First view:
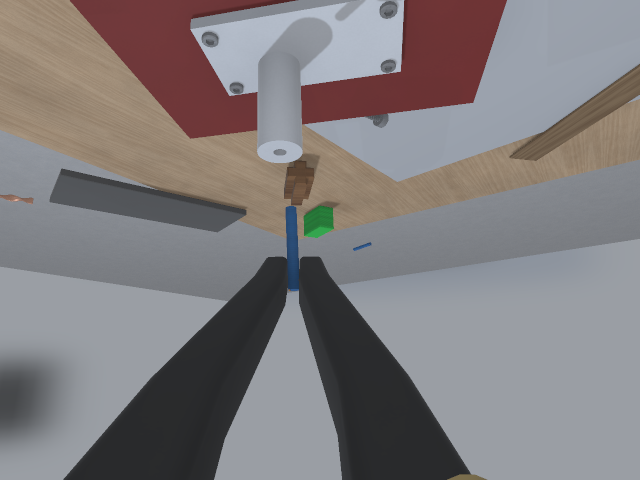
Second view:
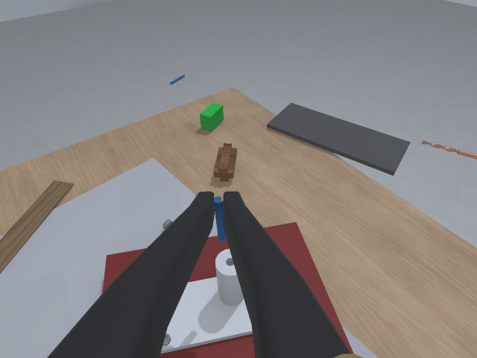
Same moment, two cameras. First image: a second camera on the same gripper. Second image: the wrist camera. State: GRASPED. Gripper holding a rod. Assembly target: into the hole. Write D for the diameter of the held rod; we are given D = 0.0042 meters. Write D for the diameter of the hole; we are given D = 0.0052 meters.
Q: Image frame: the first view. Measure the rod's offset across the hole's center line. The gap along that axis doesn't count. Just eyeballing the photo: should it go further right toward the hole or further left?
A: It should go further left.

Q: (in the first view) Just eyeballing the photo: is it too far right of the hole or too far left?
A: It's too far right.

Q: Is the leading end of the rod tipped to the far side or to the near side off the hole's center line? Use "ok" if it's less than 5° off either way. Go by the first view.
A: ok
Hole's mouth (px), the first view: [280, 152]
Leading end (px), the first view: [290, 208]
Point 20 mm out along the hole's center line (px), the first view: [280, 199]
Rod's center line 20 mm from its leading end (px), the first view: [293, 259]
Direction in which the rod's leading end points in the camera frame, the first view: [-0.05, -0.95, 0.30]
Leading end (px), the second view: [222, 238]
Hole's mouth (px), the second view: [230, 261]
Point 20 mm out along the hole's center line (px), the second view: [229, 242]
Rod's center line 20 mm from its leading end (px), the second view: [219, 214]
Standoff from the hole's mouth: 23.3 mm
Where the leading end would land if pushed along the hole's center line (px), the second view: [223, 261]
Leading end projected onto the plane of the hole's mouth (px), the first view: [289, 152]
